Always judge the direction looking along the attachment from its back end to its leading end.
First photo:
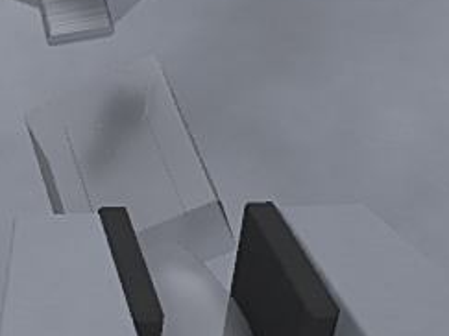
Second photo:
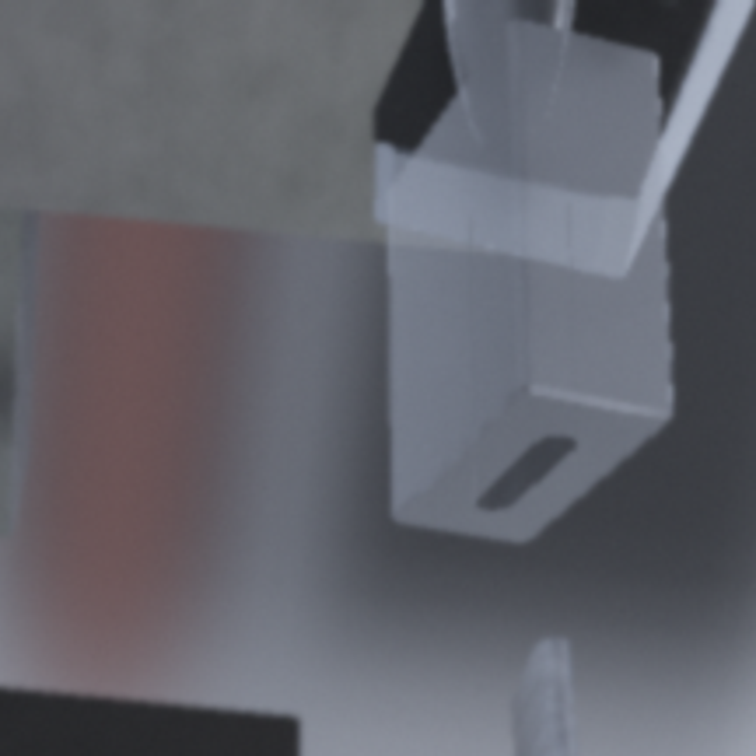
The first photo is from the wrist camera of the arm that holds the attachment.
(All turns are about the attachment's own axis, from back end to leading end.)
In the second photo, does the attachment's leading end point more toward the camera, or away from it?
Toward
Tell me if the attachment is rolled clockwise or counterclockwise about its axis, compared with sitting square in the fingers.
Counterclockwise
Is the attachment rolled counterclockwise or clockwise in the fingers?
Counterclockwise
